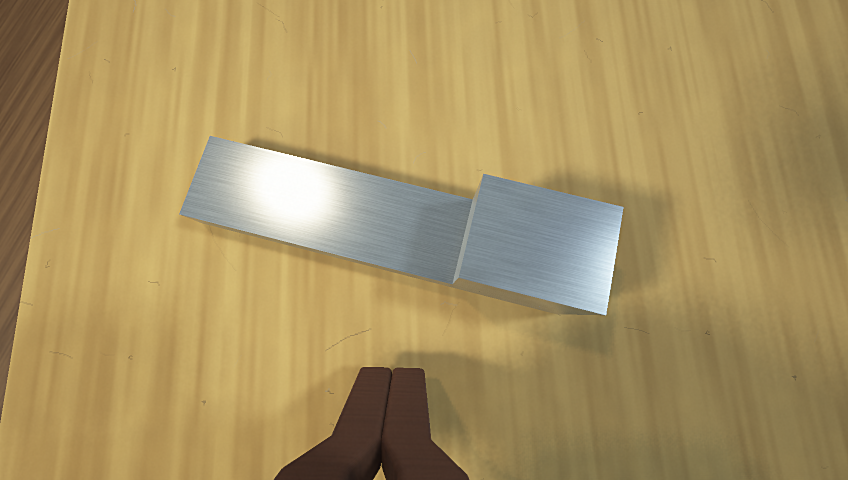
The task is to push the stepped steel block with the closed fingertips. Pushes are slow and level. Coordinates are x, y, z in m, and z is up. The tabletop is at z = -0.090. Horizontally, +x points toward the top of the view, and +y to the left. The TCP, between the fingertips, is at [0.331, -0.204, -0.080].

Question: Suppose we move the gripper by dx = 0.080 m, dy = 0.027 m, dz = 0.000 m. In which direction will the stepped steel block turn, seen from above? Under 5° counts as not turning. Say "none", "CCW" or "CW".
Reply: CW
